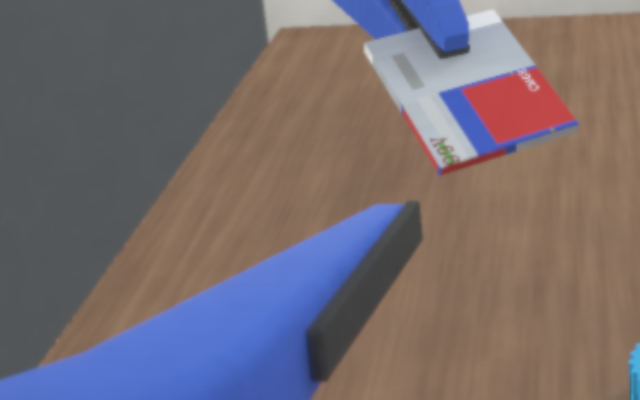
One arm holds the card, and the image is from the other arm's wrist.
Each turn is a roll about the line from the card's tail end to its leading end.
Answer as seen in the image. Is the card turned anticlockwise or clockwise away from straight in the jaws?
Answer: Anticlockwise
